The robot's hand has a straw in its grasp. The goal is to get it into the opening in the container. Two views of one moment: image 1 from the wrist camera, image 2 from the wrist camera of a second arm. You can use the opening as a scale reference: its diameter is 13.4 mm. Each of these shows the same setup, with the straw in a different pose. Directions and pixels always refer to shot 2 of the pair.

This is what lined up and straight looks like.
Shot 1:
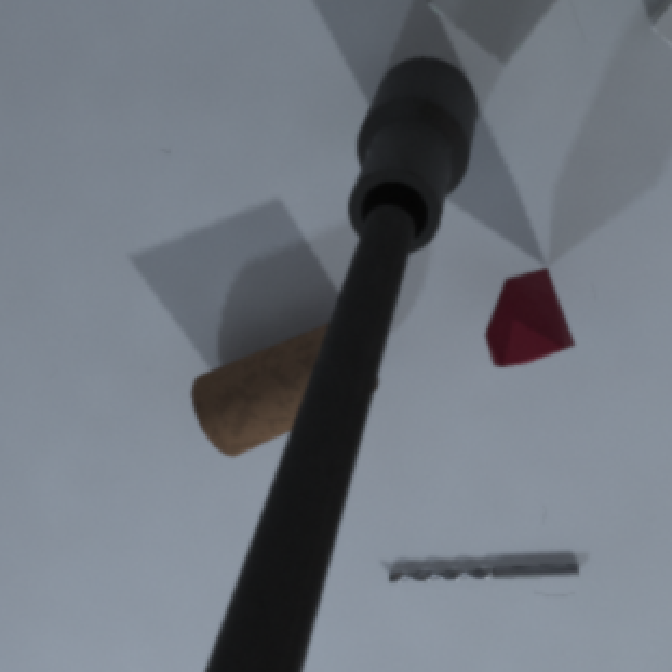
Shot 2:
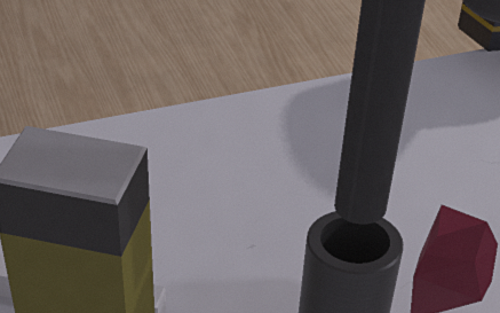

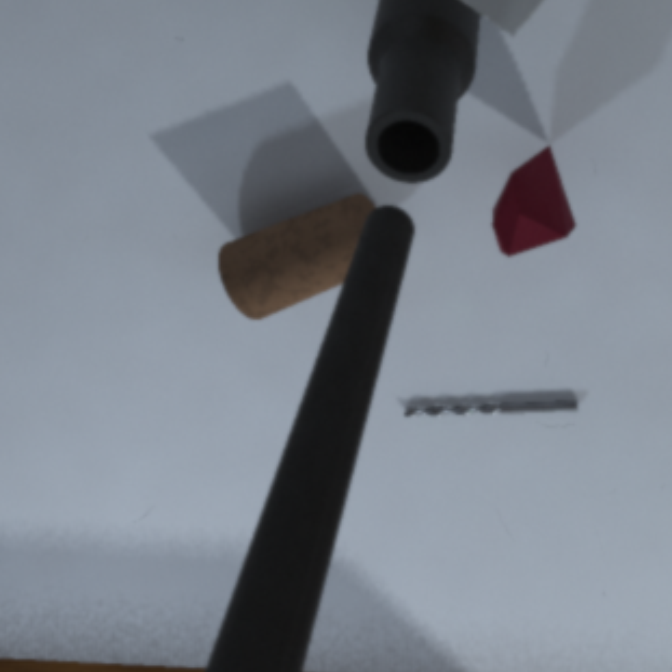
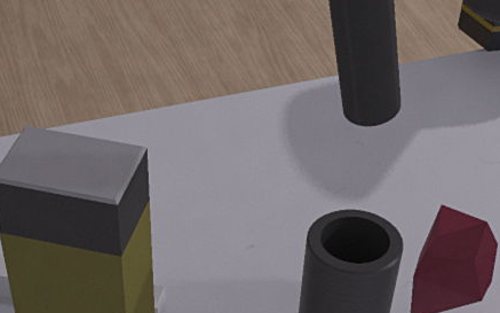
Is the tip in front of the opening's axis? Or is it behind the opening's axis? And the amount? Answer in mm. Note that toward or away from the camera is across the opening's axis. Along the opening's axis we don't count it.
in front, 2 mm
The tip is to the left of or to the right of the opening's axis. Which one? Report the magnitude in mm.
left, 1 mm
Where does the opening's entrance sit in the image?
(355, 239)

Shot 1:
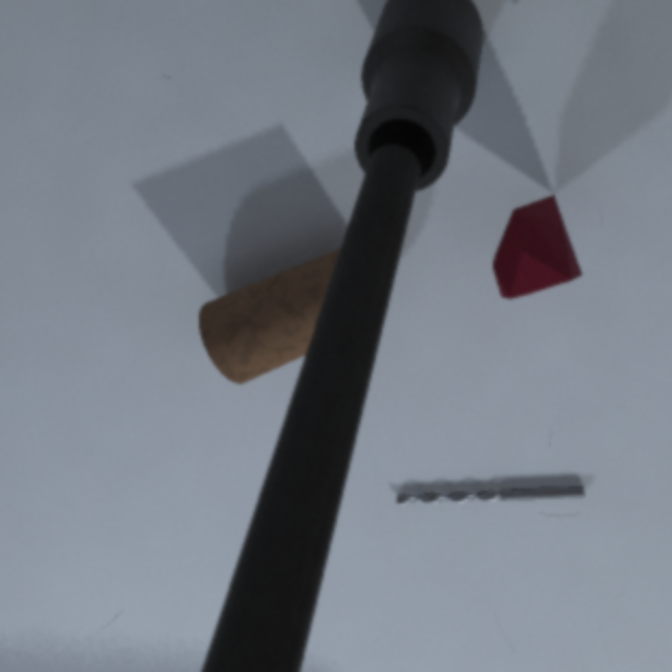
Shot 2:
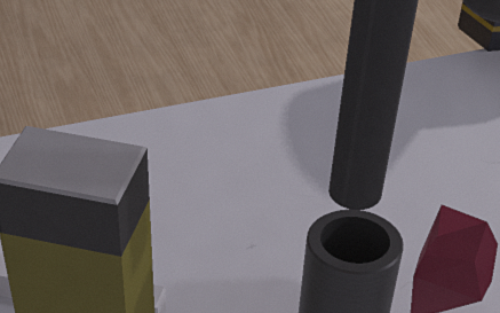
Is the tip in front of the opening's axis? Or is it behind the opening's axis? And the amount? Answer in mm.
in front, 1 mm
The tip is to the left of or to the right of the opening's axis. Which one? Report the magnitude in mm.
left, 1 mm
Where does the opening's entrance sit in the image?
(355, 239)
